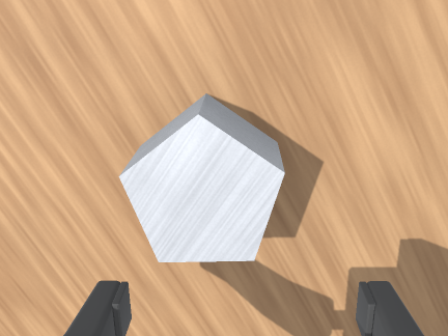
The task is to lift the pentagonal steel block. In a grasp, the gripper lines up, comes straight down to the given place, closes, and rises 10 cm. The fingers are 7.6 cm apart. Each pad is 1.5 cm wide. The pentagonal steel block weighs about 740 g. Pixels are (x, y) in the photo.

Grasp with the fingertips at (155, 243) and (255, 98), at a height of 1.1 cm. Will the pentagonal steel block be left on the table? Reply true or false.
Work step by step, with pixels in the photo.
Way in: clear.
The fingers overlap it by 3.1 cm from their tips.
Width at the pads: 5.4 cm
Once gripped, the pads press on it head-on.
Weight: about 740 g
Center of mass: (206, 181), 0.3 cm horizontally from the middle of where it's gripped
The pads can hold that.
Answer: false
